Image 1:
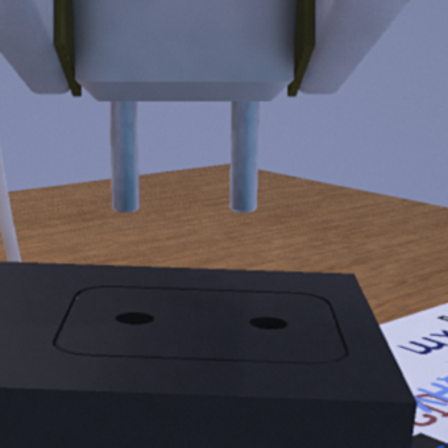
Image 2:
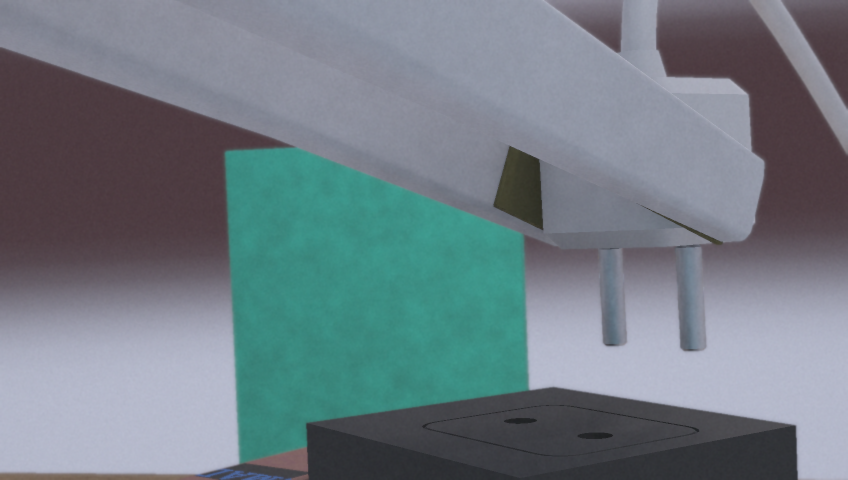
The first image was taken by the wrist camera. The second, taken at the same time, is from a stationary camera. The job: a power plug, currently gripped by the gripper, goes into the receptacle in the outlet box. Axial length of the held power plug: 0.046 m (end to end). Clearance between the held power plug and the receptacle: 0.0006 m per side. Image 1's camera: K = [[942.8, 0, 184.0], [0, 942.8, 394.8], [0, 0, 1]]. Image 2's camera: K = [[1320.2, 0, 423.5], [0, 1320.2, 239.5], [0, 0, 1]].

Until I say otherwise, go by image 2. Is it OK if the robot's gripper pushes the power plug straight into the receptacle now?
No. Shift the power plug 17 mm to the left and 19 mm nearer to the camera. Then guide it straight in.
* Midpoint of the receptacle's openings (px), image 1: [201, 320]
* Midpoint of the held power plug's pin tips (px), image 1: [184, 210]
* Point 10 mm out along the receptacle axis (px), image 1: [203, 251]
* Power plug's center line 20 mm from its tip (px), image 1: [184, 81]
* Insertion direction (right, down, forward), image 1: [-0.03, 0.92, 0.39]
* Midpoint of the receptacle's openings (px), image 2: [556, 427]
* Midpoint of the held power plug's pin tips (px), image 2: [653, 347]
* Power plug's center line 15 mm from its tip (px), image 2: [648, 262]
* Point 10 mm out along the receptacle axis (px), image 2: [554, 366]
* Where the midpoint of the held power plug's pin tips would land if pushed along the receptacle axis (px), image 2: [655, 406]
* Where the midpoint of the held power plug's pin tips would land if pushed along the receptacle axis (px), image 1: [182, 272]
